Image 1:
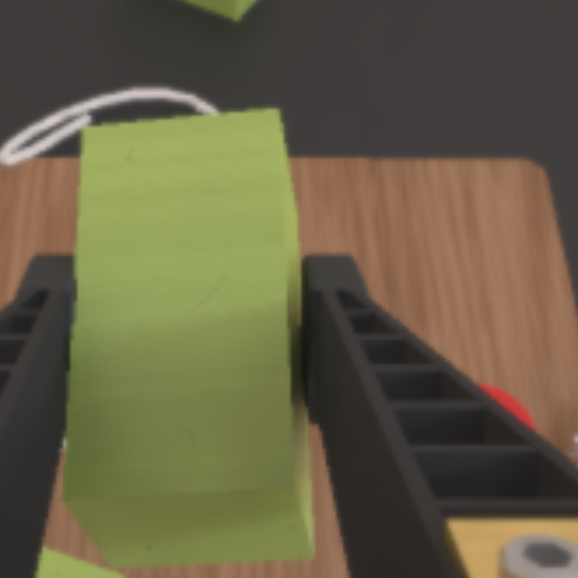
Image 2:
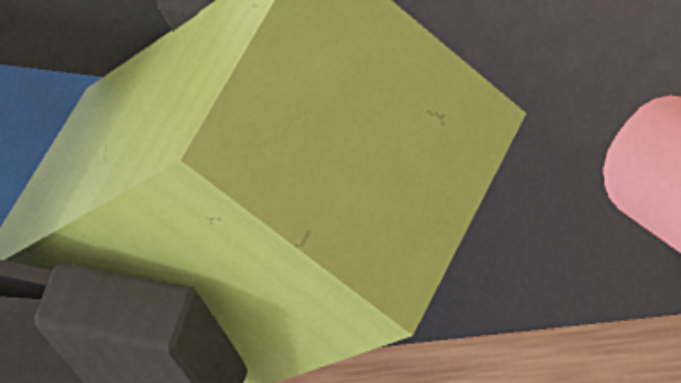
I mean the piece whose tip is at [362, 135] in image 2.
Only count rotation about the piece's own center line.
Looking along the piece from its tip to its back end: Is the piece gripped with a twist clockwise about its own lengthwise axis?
yes
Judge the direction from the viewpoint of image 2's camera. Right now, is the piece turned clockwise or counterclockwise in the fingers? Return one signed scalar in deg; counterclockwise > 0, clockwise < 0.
-9
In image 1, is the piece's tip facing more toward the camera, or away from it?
away
